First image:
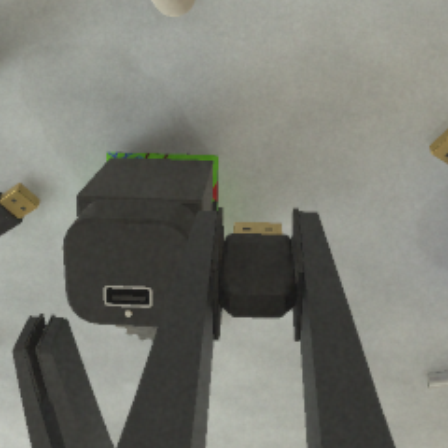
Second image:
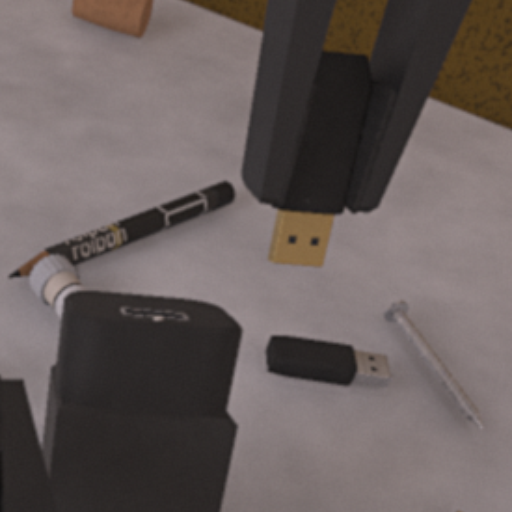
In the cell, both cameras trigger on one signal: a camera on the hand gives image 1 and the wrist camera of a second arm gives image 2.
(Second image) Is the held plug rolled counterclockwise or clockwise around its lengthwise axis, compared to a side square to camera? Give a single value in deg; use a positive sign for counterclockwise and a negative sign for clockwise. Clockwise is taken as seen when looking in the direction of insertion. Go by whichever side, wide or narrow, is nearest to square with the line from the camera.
21
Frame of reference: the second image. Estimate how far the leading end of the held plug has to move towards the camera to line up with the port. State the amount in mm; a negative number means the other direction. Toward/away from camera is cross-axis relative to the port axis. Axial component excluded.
33.0
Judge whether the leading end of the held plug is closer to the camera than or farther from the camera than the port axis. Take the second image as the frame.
Farther
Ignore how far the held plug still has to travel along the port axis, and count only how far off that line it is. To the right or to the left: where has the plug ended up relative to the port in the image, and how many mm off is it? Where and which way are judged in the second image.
To the right, 28.0 mm
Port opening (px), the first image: (127, 296)
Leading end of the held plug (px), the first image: (257, 230)
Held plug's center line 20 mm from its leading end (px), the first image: (257, 259)
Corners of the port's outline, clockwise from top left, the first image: (105, 287), (149, 289), (149, 305), (106, 303)
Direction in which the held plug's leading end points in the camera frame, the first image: [-0.01, -0.39, 0.92]
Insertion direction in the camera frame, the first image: [-0.01, -0.39, 0.92]
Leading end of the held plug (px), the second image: (294, 263)
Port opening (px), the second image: (154, 313)
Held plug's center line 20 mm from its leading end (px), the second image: (314, 174)
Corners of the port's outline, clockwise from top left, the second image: (123, 308), (181, 313), (185, 319), (126, 313)
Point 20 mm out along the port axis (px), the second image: (169, 216)
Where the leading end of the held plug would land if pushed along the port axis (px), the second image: (285, 305)
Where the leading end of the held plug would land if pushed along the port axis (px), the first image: (257, 218)
